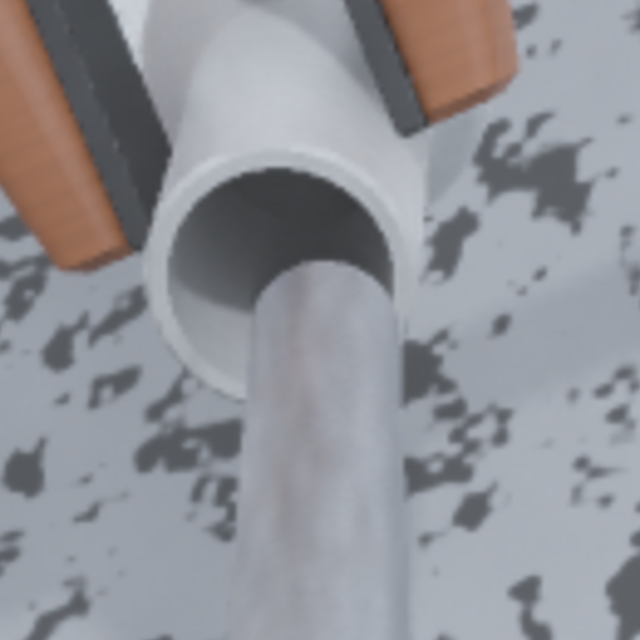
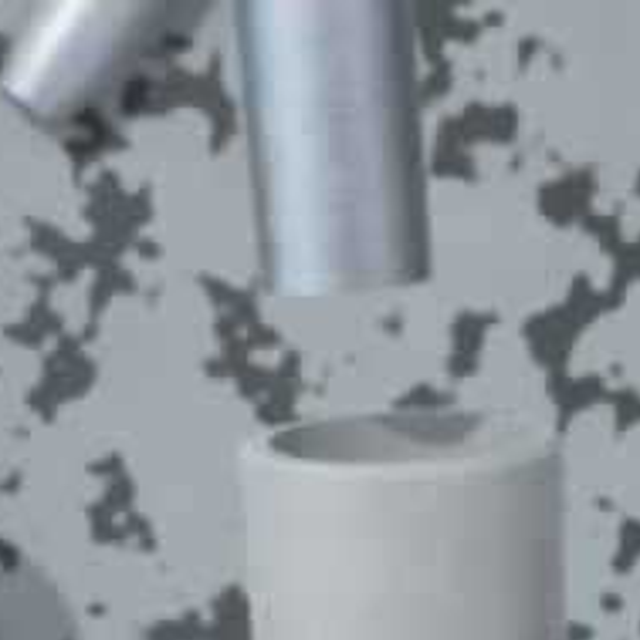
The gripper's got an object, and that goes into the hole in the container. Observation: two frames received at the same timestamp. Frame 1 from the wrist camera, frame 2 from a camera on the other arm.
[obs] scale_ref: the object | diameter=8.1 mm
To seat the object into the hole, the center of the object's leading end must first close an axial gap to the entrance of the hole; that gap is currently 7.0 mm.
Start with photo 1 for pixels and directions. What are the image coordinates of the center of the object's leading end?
[324, 334]
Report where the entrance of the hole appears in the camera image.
[280, 281]
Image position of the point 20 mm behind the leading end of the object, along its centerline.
[322, 477]
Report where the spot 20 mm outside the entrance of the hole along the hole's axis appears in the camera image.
[257, 414]
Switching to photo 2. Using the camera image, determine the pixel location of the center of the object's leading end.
[347, 283]
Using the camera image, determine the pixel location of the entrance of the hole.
[401, 436]
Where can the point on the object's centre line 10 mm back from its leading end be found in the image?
[328, 59]
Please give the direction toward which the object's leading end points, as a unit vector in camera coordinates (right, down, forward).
[0.07, 0.94, 0.35]
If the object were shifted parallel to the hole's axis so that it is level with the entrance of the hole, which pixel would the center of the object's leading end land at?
[354, 431]
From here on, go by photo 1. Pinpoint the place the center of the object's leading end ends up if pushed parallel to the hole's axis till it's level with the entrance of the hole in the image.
[330, 291]
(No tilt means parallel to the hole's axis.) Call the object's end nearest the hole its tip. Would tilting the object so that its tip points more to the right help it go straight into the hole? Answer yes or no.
yes
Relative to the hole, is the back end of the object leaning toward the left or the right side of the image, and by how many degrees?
Toward the right side, 2 degrees
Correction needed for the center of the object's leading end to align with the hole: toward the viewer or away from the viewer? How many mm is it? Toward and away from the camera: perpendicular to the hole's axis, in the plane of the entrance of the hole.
0.0 mm
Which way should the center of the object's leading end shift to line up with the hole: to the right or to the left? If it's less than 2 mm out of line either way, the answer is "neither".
Left
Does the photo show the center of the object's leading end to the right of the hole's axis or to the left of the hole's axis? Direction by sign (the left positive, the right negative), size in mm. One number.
-2.8
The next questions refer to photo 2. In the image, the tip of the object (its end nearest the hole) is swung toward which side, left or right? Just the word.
right
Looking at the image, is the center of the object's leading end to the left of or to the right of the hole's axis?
Left
